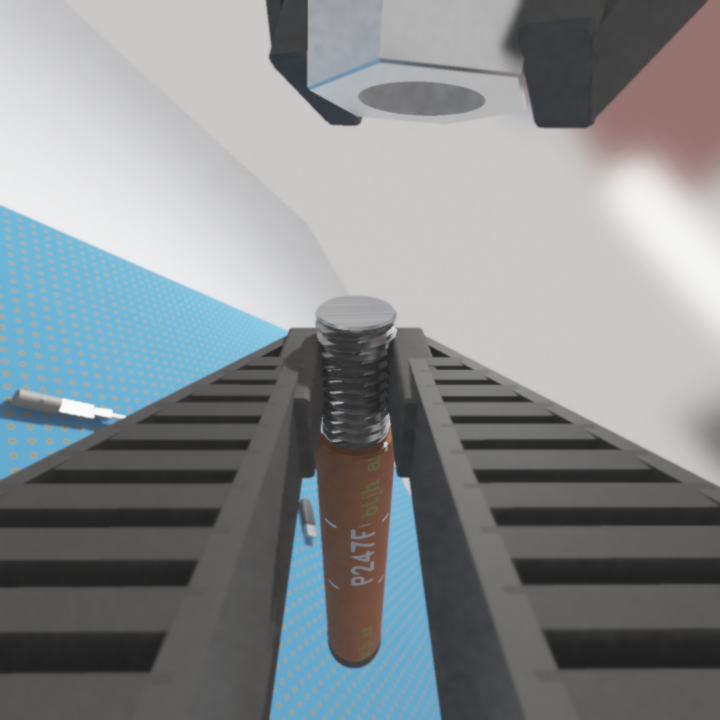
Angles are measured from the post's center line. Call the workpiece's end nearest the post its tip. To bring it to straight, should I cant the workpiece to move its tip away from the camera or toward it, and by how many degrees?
Tip away from the camera, 10°
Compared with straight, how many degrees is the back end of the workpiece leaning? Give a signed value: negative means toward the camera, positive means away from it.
+10°
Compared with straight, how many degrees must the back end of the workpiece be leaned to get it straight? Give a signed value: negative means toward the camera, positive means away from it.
-10°
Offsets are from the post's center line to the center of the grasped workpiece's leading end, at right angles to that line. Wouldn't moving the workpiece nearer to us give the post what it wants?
No
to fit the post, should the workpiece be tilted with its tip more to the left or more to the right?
right
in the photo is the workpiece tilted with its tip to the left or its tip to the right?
left
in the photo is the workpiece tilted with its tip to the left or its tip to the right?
left
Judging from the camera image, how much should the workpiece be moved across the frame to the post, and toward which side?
9 mm toward the left
